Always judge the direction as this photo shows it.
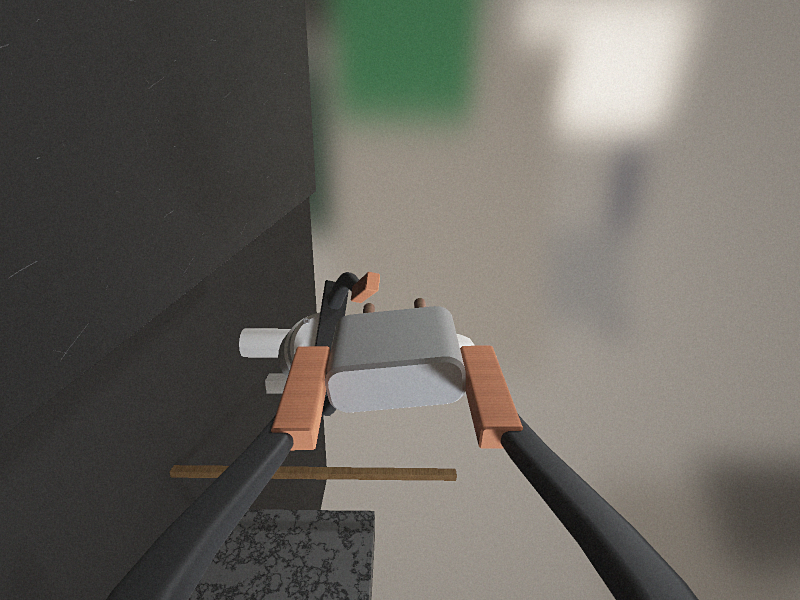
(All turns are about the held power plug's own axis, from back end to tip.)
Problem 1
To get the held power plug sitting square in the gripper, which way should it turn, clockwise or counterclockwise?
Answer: clockwise

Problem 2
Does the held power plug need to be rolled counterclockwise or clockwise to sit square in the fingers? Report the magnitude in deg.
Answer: clockwise, 7°
